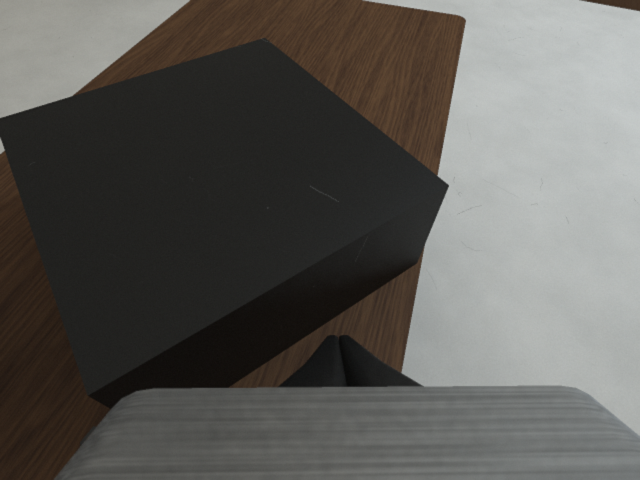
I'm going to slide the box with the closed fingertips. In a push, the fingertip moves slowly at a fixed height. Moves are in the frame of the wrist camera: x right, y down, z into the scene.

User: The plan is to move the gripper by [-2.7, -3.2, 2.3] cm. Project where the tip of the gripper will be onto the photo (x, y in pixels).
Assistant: [270, 258]

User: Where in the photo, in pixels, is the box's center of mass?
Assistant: [221, 196]

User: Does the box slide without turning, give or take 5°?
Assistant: Yes
